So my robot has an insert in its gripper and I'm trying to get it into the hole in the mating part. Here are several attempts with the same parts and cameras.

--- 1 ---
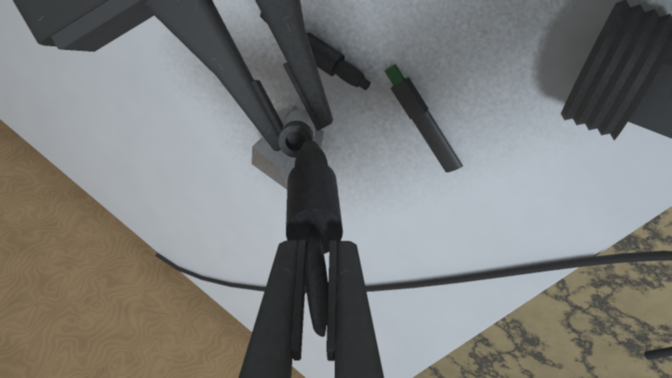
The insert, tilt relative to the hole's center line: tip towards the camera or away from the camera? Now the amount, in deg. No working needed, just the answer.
Towards, 6.7°
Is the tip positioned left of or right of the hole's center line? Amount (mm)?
Right, 5.5 mm
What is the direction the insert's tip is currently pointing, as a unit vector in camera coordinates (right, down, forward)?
[-0.06, -0.51, 0.86]

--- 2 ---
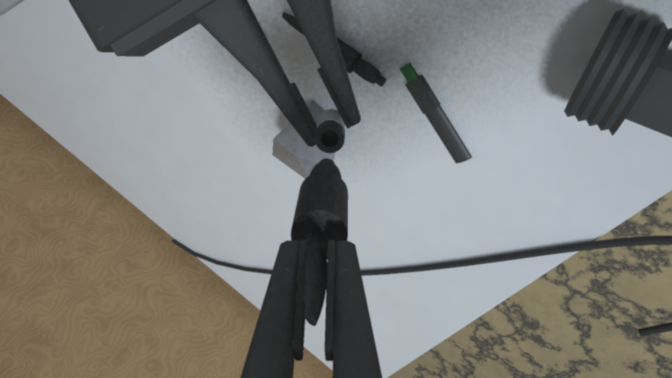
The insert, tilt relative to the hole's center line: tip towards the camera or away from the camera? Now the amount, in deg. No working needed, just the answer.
0.0°
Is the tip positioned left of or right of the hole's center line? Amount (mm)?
0.0 mm
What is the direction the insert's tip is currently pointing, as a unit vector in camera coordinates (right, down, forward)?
[0.02, -0.40, 0.91]

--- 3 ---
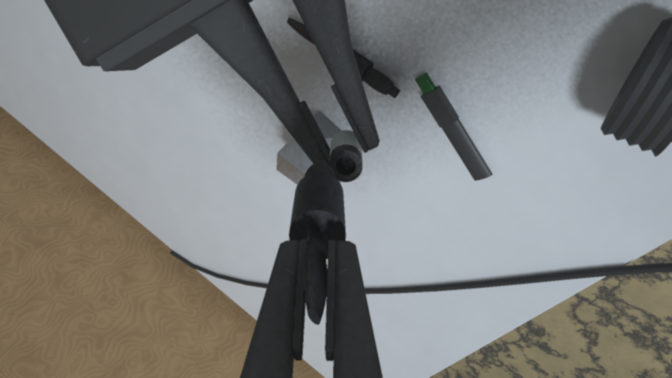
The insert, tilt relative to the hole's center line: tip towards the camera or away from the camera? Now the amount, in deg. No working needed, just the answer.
Away, 0.8°
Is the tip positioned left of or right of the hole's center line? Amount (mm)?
Left, 8.7 mm
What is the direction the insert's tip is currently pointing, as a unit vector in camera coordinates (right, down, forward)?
[-0.01, -0.40, 0.92]

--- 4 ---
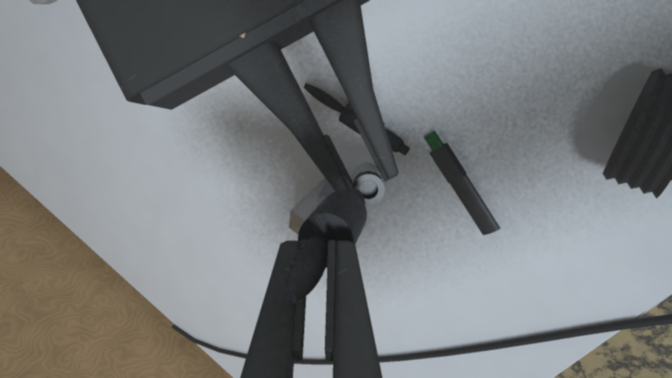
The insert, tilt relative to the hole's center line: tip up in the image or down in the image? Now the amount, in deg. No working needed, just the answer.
Down, 0.9°
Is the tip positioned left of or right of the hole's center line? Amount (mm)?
Left, 5.4 mm
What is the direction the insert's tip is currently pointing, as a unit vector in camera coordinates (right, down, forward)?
[0.19, -0.22, 0.96]

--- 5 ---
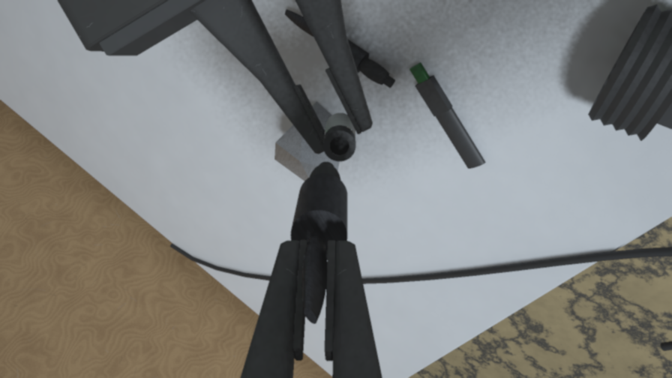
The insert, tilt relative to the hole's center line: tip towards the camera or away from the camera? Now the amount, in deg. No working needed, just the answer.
Away, 1.2°
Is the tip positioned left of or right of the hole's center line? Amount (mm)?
Left, 4.0 mm
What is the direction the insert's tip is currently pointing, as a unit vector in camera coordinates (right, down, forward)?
[0.02, -0.39, 0.92]

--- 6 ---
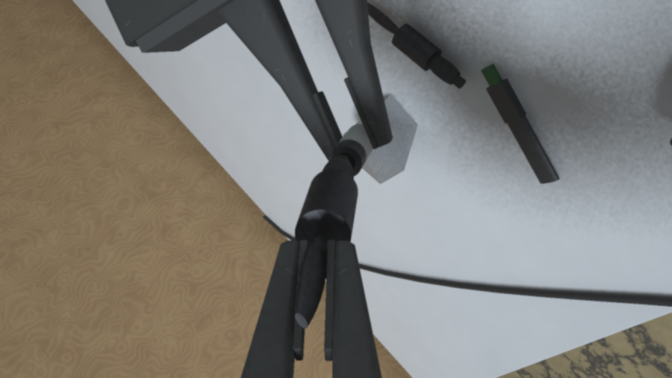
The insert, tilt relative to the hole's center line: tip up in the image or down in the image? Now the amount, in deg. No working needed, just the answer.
Down, 1.4°
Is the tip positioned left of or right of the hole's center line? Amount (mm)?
Left, 1.3 mm
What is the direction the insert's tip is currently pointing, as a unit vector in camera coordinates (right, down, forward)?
[0.10, -0.43, 0.90]

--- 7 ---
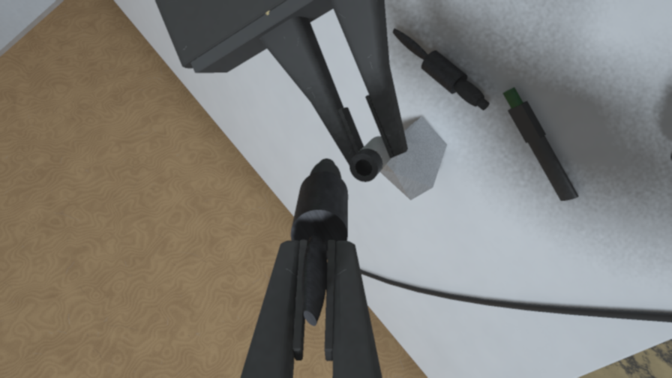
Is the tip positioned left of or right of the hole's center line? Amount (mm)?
Left, 4.5 mm
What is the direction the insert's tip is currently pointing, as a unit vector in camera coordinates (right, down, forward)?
[0.02, -0.40, 0.91]
